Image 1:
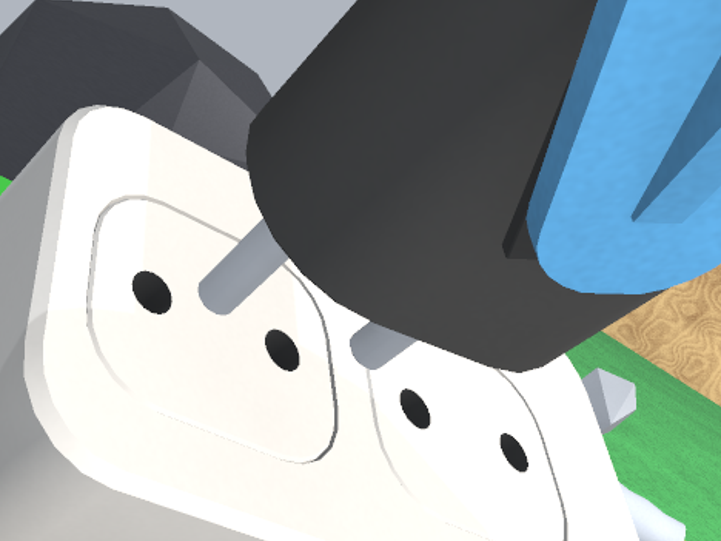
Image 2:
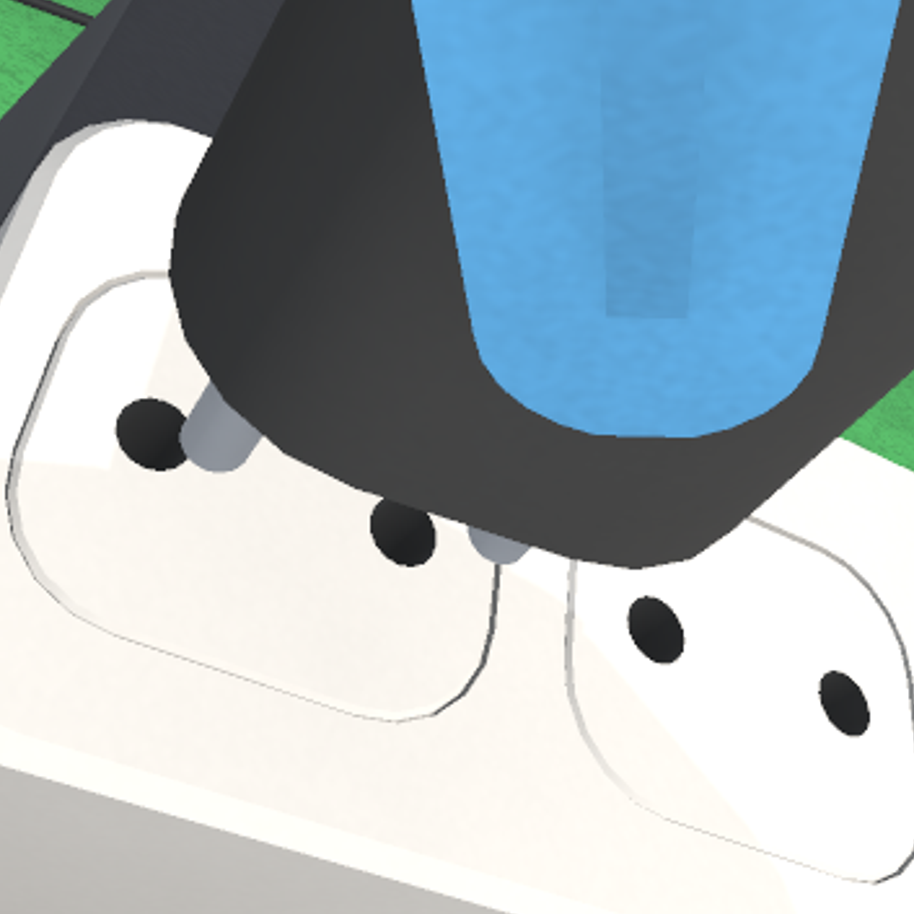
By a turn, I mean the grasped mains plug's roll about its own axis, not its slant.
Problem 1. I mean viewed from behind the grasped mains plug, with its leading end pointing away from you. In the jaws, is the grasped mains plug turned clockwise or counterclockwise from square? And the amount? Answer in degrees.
0°

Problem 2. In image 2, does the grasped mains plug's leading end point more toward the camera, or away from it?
Away
